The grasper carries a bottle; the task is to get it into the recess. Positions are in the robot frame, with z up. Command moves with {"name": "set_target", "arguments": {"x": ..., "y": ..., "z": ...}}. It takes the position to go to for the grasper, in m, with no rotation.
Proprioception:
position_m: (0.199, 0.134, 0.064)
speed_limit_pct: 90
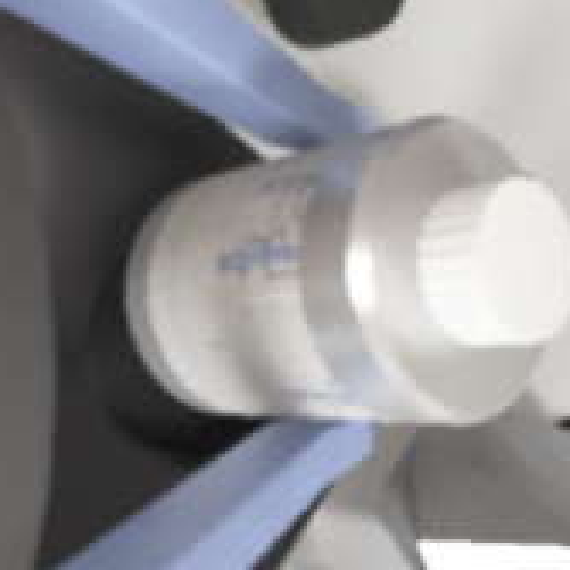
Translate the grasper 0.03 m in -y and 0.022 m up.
{"name": "set_target", "arguments": {"x": 0.199, "y": 0.104, "z": 0.086}}
